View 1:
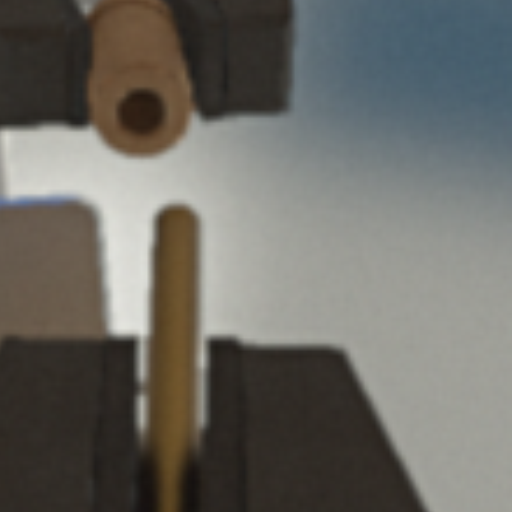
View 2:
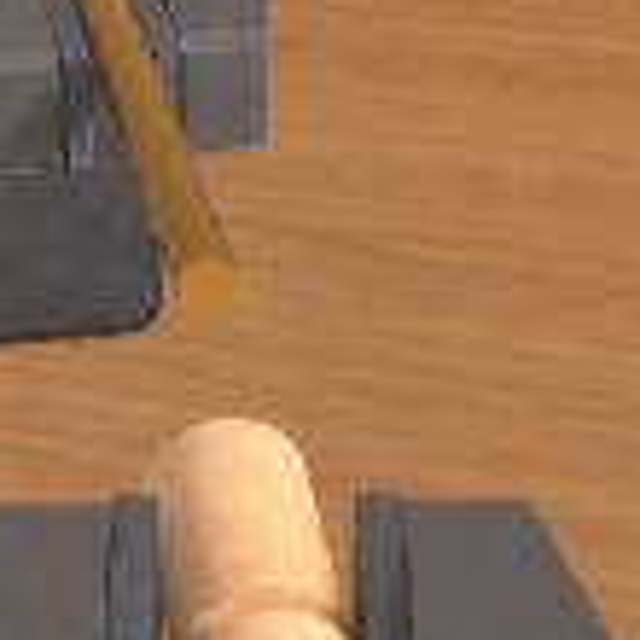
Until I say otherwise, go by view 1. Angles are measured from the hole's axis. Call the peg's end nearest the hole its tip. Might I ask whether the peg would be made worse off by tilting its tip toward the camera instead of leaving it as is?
Yes

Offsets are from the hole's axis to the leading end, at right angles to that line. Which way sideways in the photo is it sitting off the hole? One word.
right

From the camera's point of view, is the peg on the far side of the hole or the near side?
The far side

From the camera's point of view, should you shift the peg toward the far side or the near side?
The near side

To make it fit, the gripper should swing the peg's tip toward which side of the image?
Left

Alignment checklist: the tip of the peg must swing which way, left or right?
left
